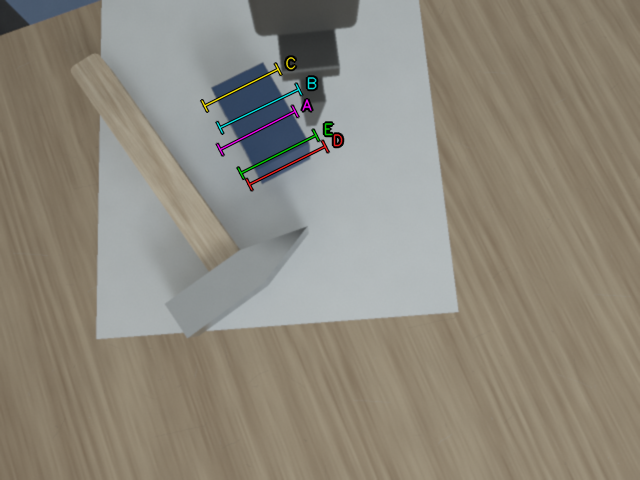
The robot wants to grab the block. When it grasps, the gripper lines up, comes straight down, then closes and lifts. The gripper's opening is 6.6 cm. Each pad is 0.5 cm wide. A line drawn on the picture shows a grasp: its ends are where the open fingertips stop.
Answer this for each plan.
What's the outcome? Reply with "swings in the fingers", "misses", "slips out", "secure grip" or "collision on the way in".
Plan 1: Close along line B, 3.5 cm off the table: misses
